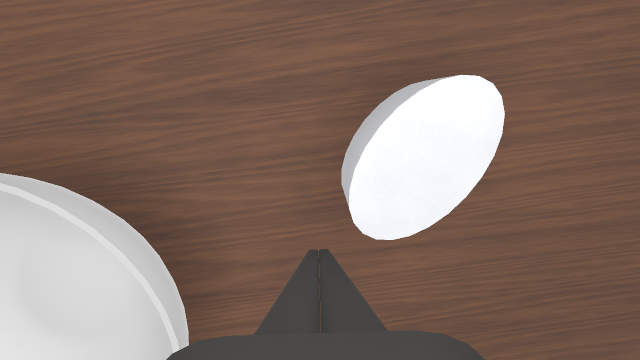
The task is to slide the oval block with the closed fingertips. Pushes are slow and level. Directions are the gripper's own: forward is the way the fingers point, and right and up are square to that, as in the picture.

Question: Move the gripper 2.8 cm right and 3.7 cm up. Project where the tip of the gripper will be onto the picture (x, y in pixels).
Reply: (371, 194)

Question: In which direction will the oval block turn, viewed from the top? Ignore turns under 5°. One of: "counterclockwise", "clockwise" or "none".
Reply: none
